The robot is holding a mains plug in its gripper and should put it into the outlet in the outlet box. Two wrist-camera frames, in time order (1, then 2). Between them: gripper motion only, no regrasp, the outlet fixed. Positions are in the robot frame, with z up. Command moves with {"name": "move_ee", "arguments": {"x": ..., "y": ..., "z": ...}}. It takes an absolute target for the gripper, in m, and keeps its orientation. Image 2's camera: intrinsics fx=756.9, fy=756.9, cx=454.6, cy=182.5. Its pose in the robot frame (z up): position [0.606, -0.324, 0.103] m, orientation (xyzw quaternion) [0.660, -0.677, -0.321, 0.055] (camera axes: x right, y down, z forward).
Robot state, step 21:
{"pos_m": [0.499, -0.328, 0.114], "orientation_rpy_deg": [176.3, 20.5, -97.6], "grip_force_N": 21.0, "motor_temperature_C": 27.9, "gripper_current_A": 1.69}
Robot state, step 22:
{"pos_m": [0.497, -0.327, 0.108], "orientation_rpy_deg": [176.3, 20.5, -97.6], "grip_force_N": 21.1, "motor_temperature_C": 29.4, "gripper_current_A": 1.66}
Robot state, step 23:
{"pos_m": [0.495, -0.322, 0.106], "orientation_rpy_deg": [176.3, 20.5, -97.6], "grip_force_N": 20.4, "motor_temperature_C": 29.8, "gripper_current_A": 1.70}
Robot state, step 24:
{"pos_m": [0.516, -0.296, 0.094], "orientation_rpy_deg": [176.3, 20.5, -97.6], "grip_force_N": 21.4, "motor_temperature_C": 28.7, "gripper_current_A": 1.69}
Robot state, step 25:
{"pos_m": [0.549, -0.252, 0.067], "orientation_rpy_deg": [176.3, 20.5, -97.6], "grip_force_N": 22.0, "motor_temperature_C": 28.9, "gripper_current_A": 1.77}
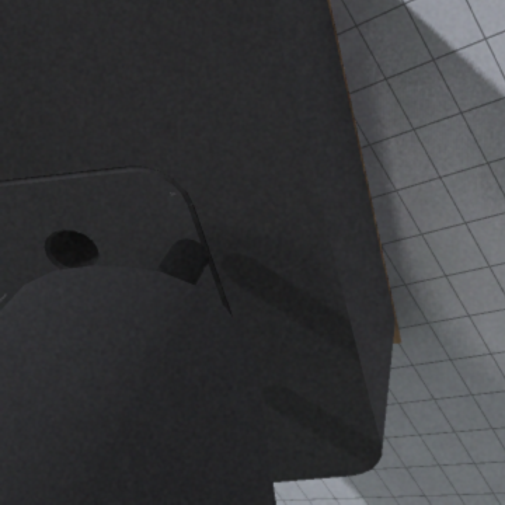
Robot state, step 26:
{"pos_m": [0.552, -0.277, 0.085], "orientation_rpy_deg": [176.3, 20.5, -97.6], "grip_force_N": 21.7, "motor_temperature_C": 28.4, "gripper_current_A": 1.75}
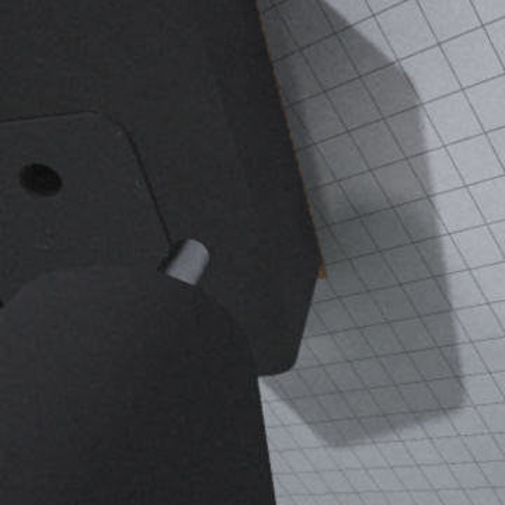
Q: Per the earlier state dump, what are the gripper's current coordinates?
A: [0.552, -0.277, 0.085]
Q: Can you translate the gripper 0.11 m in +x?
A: {"name": "move_ee", "arguments": {"x": 0.662, "y": -0.277, "z": 0.085}}
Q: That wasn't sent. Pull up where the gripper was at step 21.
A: [0.499, -0.328, 0.114]
